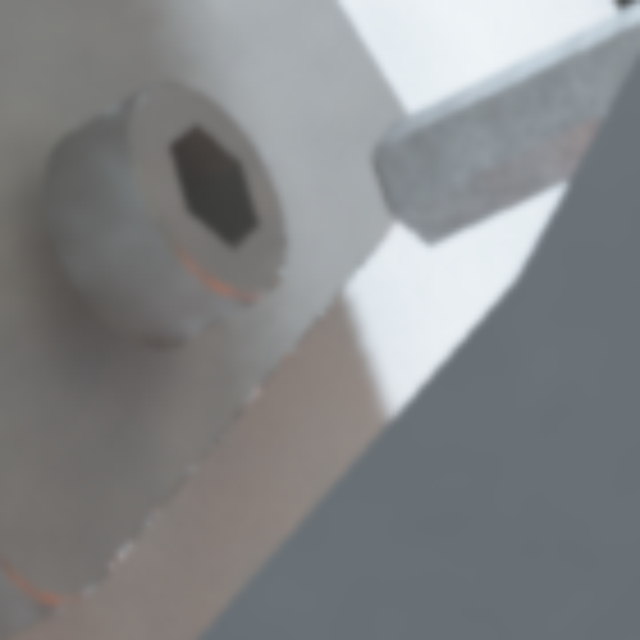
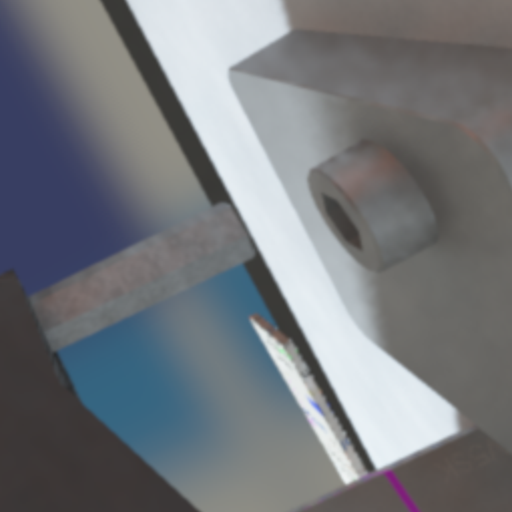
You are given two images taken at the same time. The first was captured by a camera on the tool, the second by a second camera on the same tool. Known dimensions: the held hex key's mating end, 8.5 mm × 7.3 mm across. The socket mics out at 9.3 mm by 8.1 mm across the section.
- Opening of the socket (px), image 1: x=215, y=185
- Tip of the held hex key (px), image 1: x=403, y=188
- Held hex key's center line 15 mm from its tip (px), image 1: x=603, y=91
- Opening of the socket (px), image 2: x=341, y=221
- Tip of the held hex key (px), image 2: x=240, y=227
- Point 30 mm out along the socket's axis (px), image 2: x=134, y=333
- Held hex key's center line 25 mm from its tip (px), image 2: x=66, y=311
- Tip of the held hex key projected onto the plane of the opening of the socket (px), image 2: x=323, y=182
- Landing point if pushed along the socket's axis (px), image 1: x=262, y=267
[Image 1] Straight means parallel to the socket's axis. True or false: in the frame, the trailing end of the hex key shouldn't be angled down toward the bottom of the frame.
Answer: True
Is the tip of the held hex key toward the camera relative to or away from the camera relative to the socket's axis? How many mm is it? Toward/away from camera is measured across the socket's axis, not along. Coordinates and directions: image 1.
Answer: Away, 0.4 mm
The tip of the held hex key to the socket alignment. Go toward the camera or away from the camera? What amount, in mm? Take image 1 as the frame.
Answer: Toward, 0.4 mm
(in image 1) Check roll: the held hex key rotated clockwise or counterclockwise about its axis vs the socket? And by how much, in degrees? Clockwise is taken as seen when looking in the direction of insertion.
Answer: Counterclockwise, 6.3°
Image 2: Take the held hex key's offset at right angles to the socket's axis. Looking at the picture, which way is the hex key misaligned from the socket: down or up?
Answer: Up
